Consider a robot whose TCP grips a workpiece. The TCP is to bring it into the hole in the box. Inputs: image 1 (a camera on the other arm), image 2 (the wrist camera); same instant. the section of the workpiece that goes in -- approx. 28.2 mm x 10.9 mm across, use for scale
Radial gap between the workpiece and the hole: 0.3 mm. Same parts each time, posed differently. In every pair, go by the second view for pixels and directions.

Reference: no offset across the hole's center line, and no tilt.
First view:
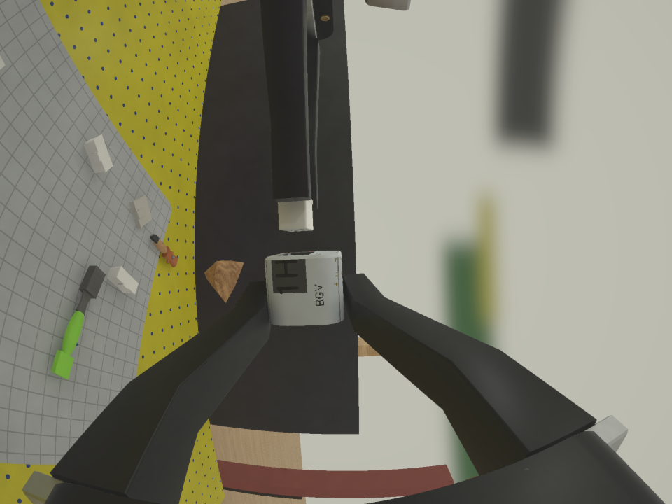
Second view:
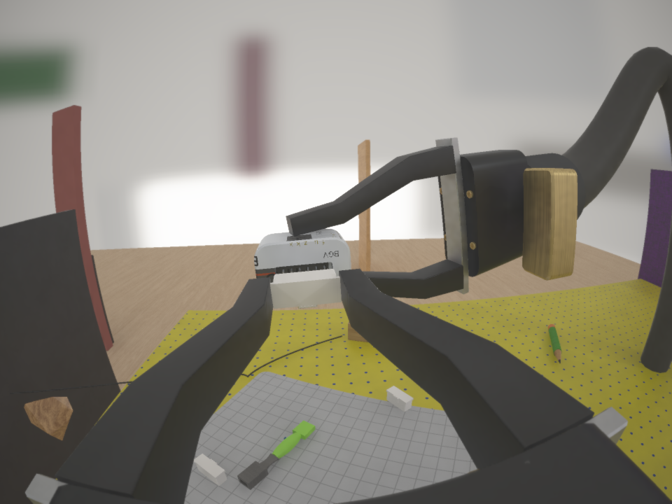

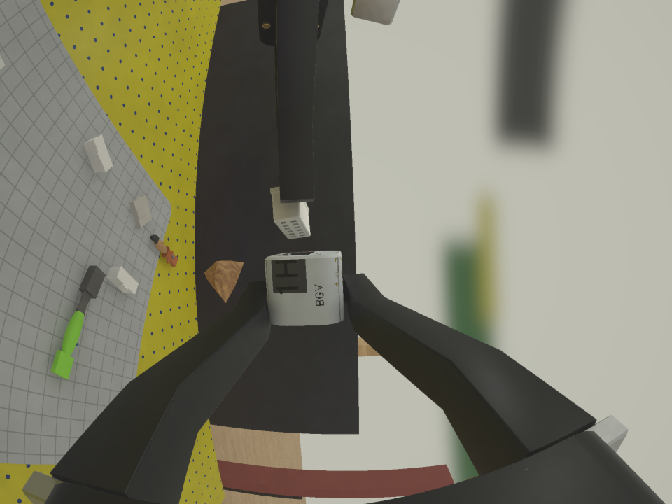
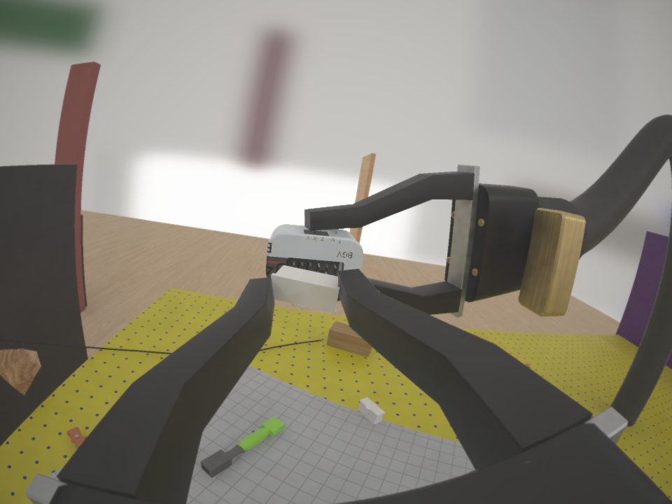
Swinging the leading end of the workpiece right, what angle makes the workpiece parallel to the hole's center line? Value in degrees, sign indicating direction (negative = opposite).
-16

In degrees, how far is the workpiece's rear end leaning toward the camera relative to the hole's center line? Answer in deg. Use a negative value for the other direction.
-1

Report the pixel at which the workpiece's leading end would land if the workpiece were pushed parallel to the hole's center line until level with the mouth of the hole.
[309, 274]

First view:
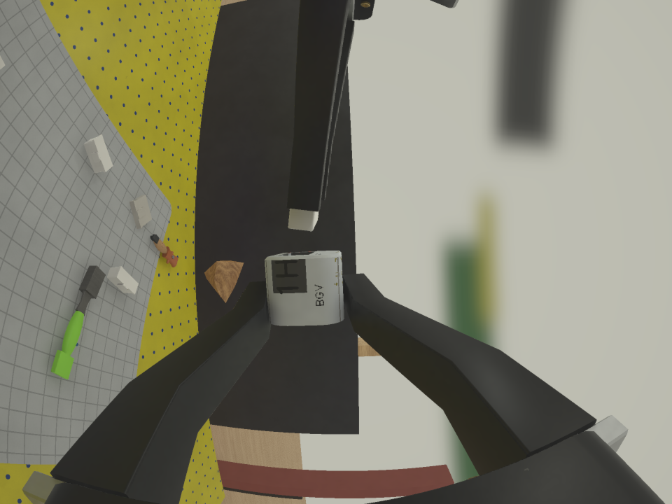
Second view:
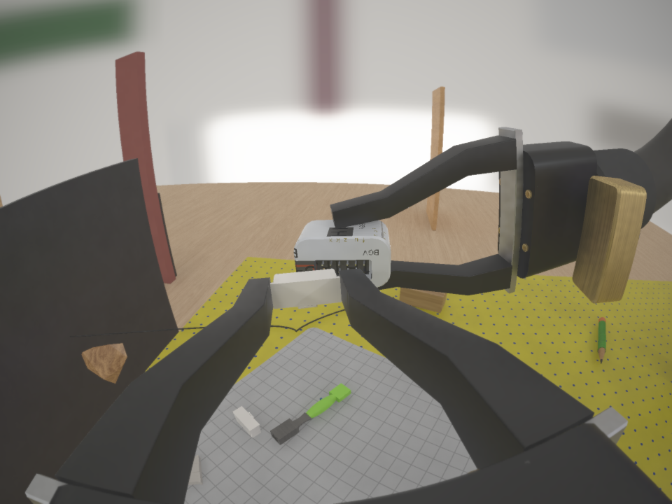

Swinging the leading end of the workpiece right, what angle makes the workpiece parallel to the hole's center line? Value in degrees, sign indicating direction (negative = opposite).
10

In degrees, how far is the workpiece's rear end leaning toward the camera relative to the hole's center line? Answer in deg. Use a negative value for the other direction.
14

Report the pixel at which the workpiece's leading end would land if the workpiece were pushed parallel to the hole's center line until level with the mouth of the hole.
[310, 268]

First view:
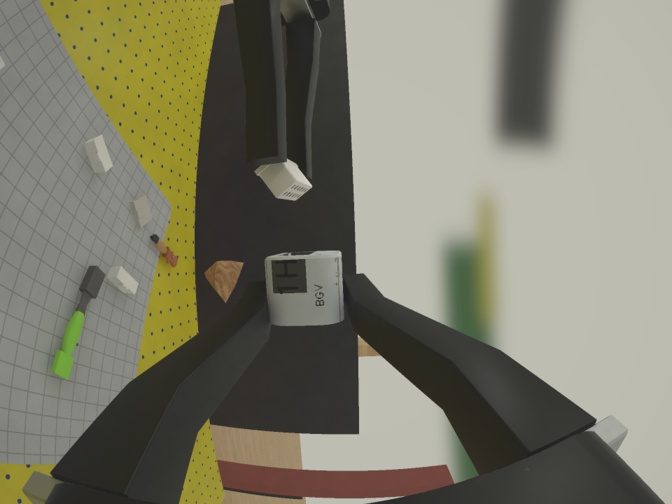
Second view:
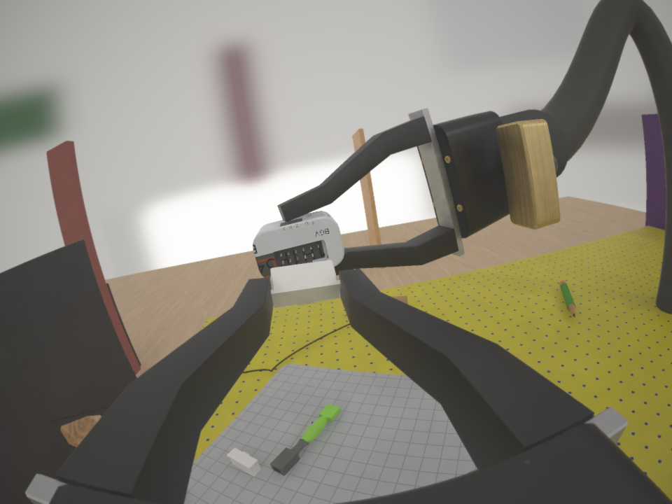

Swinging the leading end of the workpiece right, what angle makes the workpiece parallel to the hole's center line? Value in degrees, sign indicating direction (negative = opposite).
5

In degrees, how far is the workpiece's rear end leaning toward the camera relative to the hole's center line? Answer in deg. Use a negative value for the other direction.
-34

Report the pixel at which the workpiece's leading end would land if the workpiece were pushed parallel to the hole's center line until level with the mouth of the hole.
[300, 255]

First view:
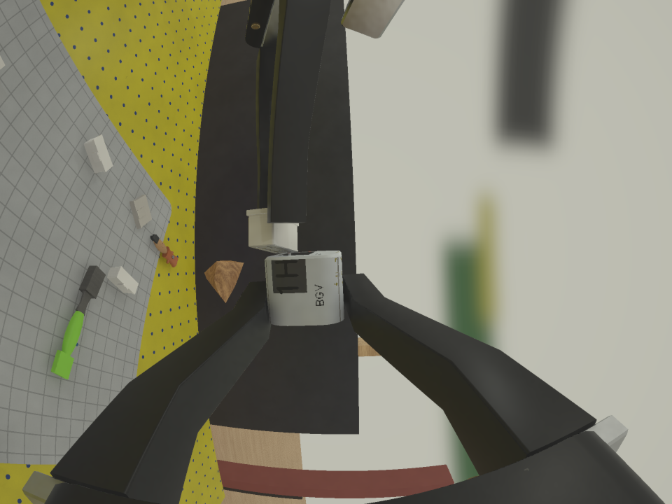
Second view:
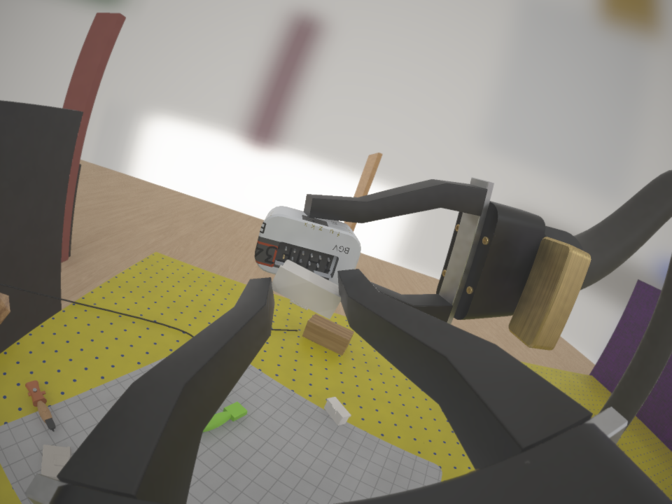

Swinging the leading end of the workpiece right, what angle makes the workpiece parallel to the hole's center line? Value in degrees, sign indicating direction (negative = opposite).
-8

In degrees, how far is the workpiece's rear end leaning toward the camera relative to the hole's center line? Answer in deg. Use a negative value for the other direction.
3

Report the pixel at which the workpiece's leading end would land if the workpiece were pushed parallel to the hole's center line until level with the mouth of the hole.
[308, 280]
